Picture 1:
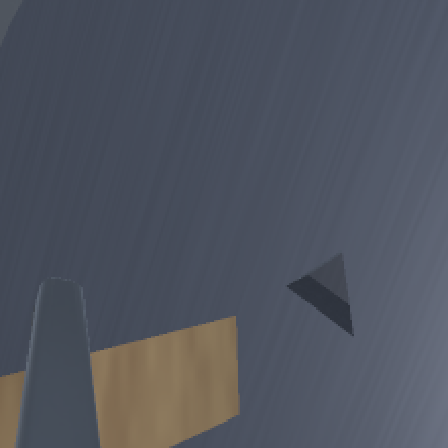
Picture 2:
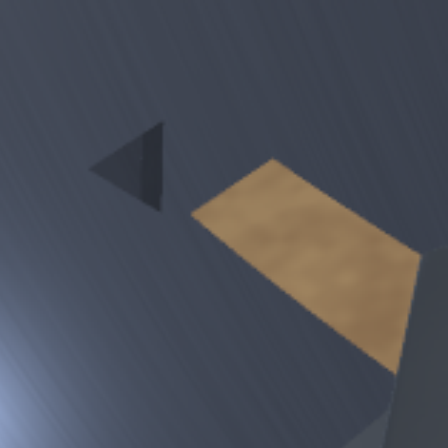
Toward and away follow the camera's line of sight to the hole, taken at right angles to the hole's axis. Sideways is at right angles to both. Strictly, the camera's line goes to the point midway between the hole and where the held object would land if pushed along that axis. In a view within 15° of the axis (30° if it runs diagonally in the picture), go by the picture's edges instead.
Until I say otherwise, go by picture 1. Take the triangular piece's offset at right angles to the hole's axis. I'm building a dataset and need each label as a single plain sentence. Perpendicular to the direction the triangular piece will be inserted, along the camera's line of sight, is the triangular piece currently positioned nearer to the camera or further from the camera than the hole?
It is positioned further from the camera.
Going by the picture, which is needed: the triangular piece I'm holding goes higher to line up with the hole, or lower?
higher
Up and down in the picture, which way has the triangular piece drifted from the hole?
Down
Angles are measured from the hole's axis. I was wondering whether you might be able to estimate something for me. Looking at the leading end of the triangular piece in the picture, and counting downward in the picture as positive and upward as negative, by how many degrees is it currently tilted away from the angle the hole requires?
+5.2°
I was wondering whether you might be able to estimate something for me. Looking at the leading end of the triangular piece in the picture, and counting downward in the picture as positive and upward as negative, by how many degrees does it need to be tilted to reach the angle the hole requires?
-5.2°
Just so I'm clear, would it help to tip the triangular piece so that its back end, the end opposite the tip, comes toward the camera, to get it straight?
No
